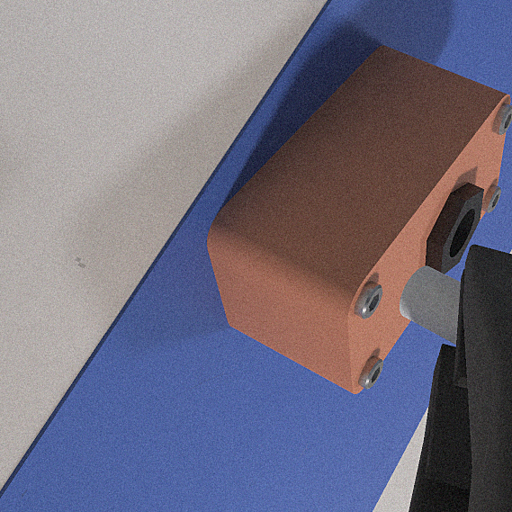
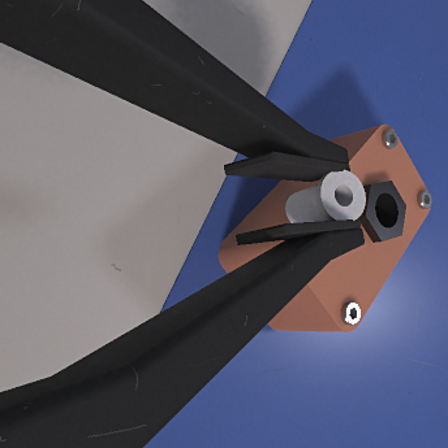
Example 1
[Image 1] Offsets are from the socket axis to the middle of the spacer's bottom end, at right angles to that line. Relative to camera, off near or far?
Near

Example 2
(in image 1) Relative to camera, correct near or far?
Far

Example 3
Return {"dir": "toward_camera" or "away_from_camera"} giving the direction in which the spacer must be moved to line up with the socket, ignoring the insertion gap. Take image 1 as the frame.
{"dir": "away_from_camera"}

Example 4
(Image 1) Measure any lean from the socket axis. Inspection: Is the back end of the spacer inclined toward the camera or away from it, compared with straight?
The back end is inclined 12° toward the camera.

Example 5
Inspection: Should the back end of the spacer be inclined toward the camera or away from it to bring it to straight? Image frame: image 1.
The back end should be inclined 12° away from the camera.

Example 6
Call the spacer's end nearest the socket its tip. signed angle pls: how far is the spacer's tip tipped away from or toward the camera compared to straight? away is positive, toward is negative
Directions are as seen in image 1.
+12°

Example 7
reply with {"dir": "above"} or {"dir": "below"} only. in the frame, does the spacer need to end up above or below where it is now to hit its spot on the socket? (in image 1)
{"dir": "above"}

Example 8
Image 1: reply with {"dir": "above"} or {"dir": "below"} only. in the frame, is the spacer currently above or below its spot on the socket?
{"dir": "below"}

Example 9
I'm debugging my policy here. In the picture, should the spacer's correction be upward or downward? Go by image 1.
Upward
